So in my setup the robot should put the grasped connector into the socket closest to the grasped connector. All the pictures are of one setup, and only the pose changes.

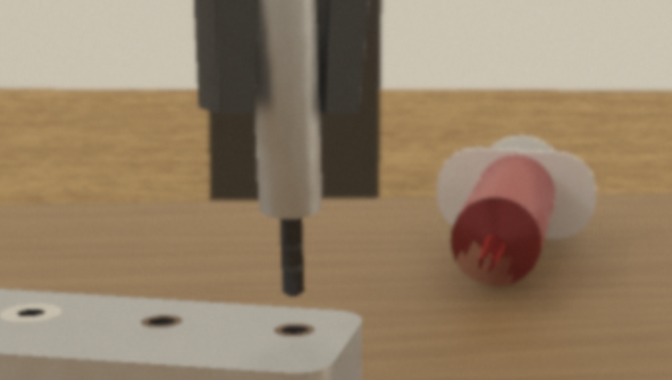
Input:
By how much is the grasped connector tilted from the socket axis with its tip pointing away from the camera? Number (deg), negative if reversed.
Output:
+6

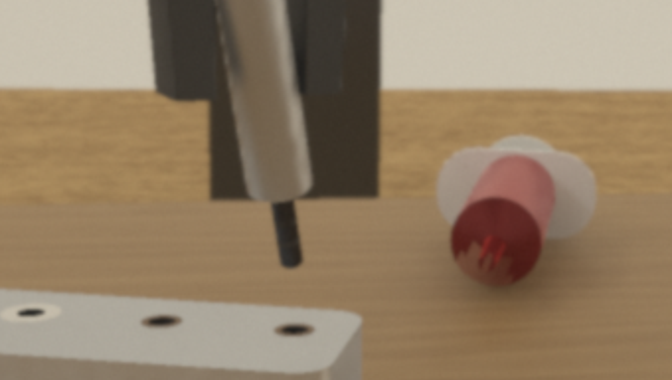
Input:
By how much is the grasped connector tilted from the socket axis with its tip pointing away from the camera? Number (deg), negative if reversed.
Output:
+18

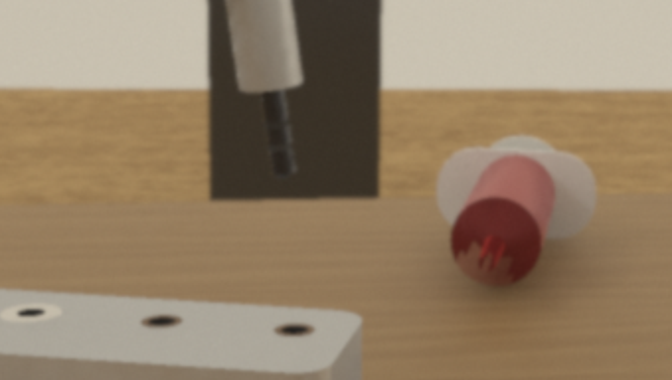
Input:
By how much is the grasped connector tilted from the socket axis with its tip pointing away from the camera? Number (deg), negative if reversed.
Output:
+2

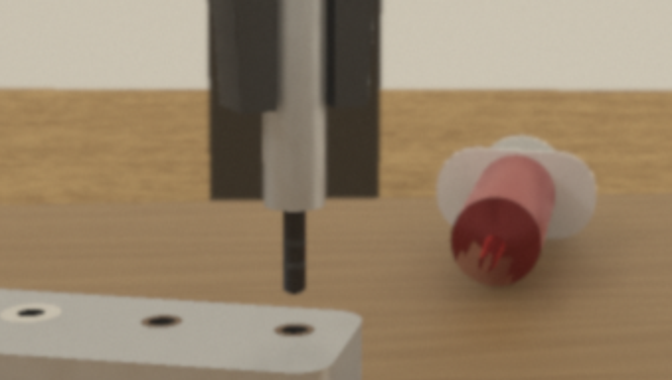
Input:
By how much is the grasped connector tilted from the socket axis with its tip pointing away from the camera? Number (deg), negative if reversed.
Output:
0

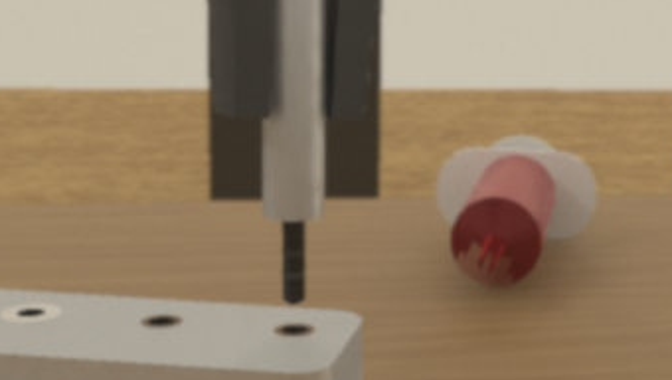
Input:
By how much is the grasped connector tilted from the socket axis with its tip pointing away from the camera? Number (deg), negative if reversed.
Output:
0

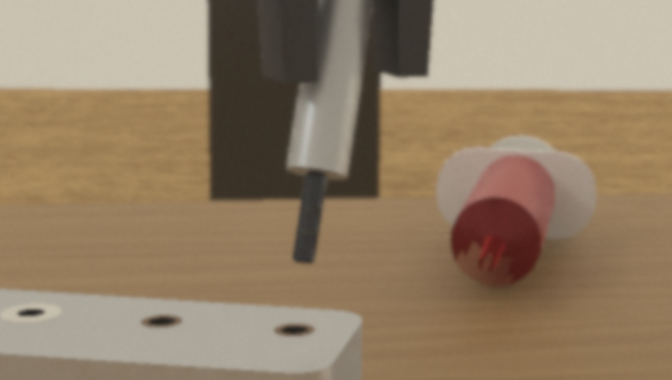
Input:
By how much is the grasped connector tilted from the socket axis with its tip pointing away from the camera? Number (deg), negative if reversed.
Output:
-21

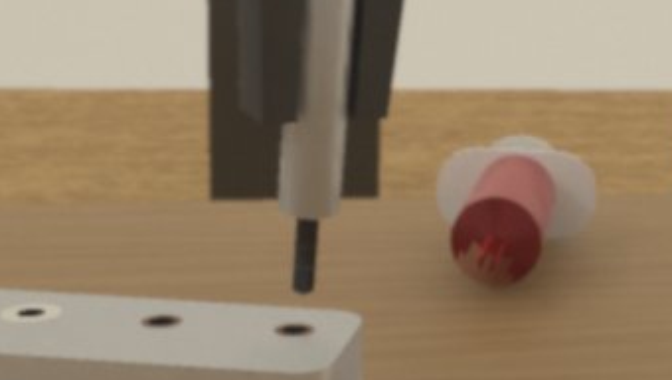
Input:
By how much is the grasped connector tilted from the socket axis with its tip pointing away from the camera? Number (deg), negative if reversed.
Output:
+8

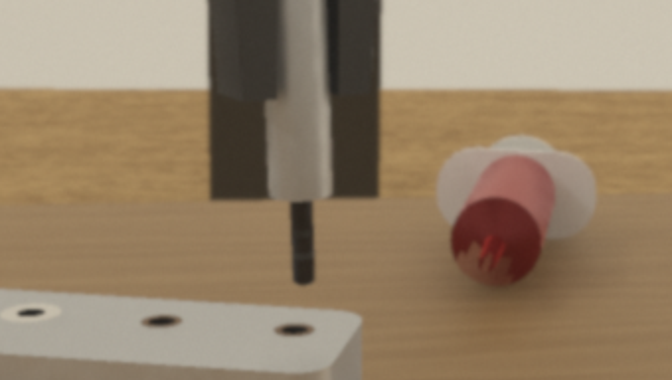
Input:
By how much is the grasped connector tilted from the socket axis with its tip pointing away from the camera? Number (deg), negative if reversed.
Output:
+1
